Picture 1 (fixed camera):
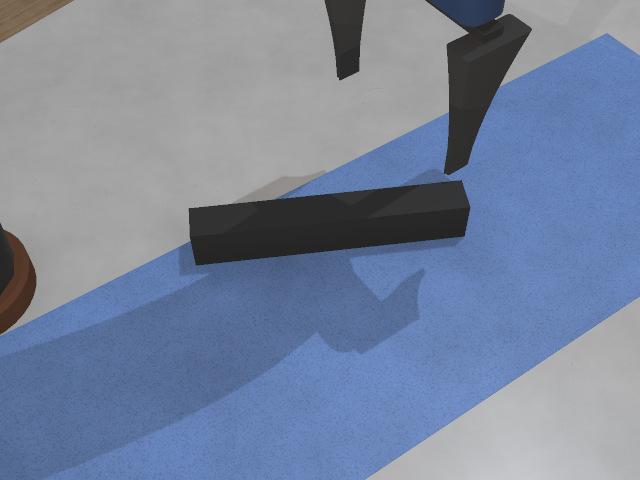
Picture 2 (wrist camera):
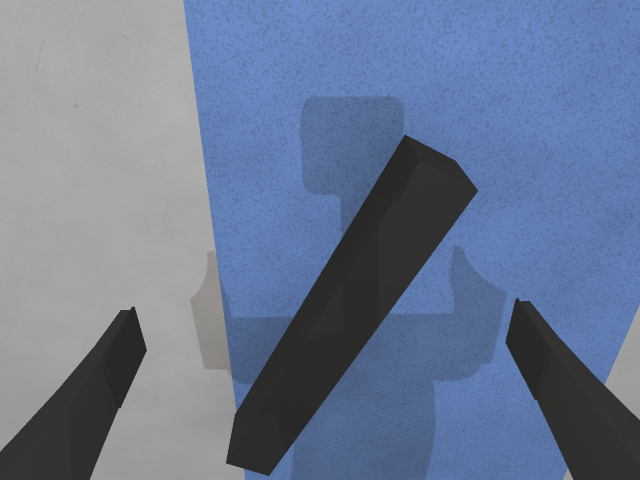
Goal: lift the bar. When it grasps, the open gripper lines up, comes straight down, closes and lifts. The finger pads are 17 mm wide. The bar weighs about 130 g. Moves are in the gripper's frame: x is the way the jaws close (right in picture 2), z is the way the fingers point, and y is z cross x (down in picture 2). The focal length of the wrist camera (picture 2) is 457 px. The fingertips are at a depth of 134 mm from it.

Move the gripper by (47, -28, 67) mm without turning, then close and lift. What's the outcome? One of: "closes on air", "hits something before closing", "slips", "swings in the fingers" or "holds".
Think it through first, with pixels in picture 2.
Open fingertips: (302, 156) and (581, 149)
Their height above the table: 13 mm
Way in: clear.
The fingers overlap it by 19 mm from their tips.
They meet a corner or a slope.
That's too steep for friction to hold.
Answer: slips

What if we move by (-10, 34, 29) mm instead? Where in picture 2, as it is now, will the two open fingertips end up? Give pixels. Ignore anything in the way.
(159, 346) and (439, 340)

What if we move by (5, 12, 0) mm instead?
(165, 359) and (518, 352)
